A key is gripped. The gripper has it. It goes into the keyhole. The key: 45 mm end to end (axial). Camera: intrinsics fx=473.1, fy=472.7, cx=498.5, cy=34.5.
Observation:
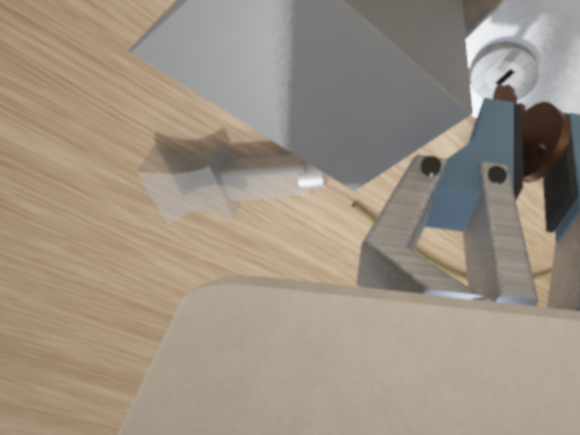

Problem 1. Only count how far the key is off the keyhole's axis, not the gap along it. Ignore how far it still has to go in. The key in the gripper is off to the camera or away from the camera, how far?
To the camera, 0.9 mm.
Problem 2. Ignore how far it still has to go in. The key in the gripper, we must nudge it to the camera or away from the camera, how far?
Away from the camera, 0.9 mm.
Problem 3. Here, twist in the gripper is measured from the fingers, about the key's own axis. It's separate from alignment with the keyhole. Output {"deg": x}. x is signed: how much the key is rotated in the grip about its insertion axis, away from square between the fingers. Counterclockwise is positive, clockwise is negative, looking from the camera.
{"deg": -27.5}
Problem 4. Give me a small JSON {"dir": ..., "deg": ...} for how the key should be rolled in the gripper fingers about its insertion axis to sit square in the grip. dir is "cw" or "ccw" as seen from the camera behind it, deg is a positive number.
{"dir": "ccw", "deg": 27.5}
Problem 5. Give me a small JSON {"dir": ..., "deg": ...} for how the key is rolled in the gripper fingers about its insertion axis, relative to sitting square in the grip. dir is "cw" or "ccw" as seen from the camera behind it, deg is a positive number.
{"dir": "cw", "deg": 27.5}
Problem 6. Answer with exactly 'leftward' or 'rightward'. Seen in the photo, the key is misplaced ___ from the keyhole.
leftward
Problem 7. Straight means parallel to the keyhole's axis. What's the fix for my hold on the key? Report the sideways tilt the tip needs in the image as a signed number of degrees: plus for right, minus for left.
12.1°
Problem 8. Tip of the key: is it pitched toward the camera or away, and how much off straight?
Away, 10.5°
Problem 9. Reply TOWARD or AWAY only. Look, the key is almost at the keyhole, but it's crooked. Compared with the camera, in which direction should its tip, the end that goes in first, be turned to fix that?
TOWARD
